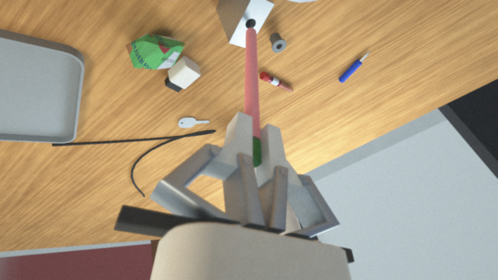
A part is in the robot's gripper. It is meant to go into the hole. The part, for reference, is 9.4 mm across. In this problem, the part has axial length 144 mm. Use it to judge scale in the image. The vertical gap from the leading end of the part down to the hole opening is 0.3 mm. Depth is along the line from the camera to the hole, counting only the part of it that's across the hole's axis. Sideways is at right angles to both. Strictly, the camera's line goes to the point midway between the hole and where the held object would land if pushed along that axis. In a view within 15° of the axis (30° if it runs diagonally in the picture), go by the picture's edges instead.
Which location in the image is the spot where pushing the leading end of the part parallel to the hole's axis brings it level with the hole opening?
(250, 25)
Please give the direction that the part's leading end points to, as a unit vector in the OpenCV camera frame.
[0.00, -0.78, 0.62]
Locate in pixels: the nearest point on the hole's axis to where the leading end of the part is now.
(250, 24)
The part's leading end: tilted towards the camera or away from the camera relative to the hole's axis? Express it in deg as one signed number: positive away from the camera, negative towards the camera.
15.4
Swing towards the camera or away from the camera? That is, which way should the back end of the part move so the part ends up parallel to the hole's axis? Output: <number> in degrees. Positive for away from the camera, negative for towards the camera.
15.4
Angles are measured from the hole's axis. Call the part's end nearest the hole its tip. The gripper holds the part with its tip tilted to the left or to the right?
The tip is tilted to the right.
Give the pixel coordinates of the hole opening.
(250, 23)
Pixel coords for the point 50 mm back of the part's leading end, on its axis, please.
(251, 57)
